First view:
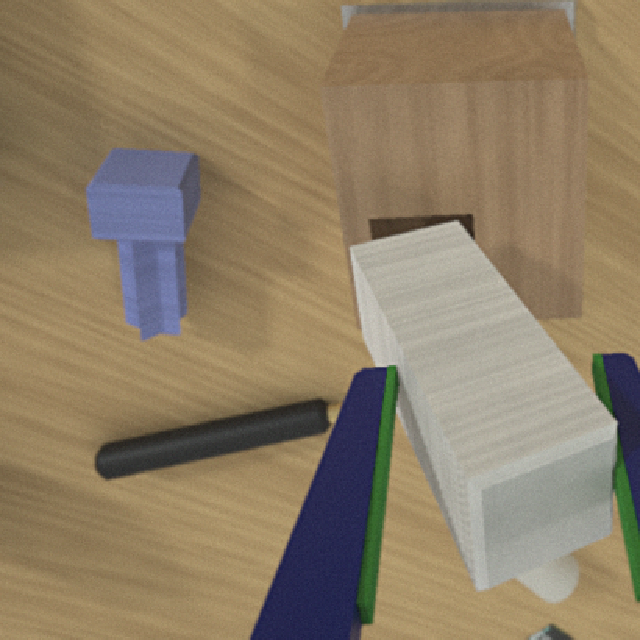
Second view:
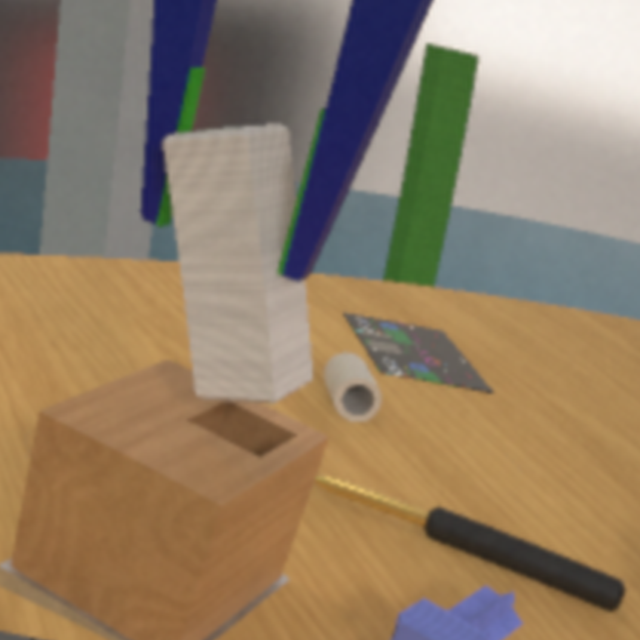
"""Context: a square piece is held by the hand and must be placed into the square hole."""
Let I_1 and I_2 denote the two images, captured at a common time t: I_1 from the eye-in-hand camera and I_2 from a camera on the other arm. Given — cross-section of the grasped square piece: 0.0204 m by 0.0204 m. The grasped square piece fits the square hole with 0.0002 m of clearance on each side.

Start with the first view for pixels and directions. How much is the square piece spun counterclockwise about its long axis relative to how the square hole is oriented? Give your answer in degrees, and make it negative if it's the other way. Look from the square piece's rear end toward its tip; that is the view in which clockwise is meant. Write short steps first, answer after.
Across its tip, its midline runs from (361, 288) to (453, 264)
Matched to the square hole, that would run from (361, 288) to (453, 264)
So it's rolled about 0°
Answer: 0

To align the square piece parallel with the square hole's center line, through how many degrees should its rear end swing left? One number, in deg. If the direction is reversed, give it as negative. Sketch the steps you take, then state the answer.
Tip at (408, 276)
50 mm back along its center line: (515, 456)
If it were straight, that would be at (382, 496)
The difference has a component of 129.0 px right
At about 7.34 px/mm, that's 129.0 / 7.34 = 17.6 mm
Its rear end leans asin(17.6 / 50) = 21° that way, so its tip points left
Answer: 21

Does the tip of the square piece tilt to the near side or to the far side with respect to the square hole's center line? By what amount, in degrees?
far side, 6 degrees

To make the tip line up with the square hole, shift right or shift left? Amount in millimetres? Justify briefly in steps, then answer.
Tip at (408, 276), square hole at (425, 258)
Gap along the axis ≈ 12.0 mm
Pushed straight in, it lands at (412, 241)
Its miss has a component of 14.5 px left
Scale that way ≈ 4.94 px/mm
Offset = 14.5 / 4.94 = 2.9 mm
Answer: right, 2.9 mm

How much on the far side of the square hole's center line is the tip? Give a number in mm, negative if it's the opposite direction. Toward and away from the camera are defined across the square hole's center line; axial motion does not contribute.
-4.0

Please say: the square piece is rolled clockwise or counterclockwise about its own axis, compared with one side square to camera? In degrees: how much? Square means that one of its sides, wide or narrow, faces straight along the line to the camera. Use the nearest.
clockwise, 20 degrees

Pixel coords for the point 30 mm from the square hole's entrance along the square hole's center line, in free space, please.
(416, 358)

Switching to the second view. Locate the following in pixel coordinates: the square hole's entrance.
(243, 427)

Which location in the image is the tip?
(255, 391)

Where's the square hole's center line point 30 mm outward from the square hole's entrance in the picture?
(275, 314)

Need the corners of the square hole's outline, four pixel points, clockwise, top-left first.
(186, 420), (227, 399), (298, 435), (260, 457)

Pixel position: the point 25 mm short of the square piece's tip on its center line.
(245, 285)

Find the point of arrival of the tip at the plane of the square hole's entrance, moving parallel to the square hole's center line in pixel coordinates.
(242, 436)
